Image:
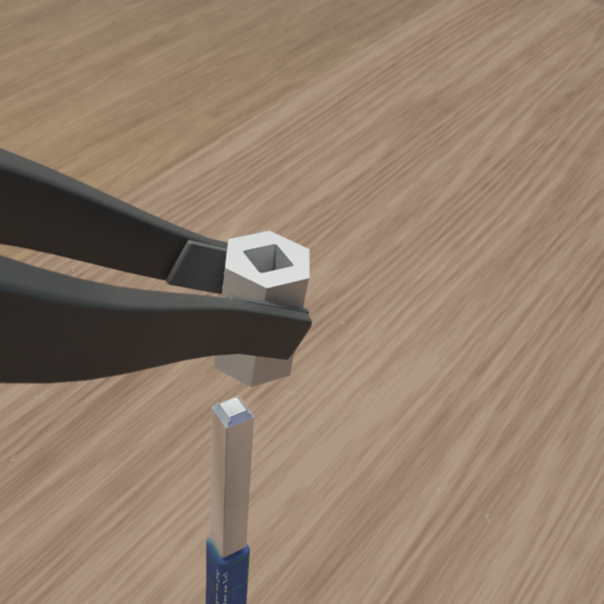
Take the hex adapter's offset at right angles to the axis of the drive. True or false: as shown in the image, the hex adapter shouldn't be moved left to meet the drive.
False
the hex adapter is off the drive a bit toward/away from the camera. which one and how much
toward, 1 mm
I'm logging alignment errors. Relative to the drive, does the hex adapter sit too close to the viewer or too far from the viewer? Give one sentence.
It sits too close to the viewer.
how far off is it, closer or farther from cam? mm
closer, 1 mm
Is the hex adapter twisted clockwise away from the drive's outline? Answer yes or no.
Yes
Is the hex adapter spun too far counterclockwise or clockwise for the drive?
Clockwise
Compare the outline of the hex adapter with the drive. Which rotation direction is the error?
Clockwise
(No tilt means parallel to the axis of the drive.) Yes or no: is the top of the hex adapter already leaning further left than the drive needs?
no
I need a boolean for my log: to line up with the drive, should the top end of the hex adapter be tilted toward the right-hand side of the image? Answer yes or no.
no
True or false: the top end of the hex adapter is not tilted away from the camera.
False
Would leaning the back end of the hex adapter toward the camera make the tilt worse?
No
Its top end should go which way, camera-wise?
Toward the camera.
